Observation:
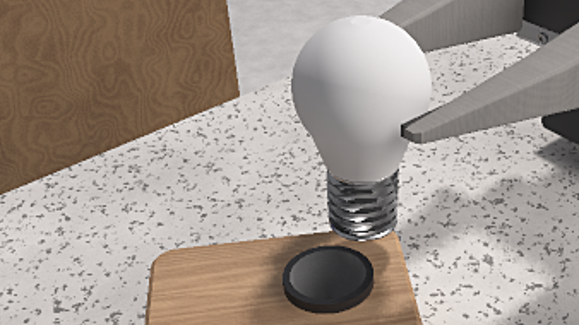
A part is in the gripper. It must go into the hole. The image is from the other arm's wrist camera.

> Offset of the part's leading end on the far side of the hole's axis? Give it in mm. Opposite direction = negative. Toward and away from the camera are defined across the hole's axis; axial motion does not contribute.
17.3

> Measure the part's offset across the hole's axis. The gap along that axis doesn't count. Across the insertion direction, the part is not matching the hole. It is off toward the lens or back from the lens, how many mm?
Back from the lens, 17.3 mm.

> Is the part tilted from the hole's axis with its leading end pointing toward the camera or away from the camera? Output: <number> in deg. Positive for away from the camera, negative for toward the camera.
-1

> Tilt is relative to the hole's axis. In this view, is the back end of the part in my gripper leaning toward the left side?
No
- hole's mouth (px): (328, 273)
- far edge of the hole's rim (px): (327, 250)
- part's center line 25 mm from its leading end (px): (362, 164)
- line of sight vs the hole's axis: 50 degrees
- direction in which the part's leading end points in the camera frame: [-0.02, 0.83, 0.56]
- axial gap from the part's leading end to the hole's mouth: 8.7 mm
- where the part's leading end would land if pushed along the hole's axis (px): (363, 241)
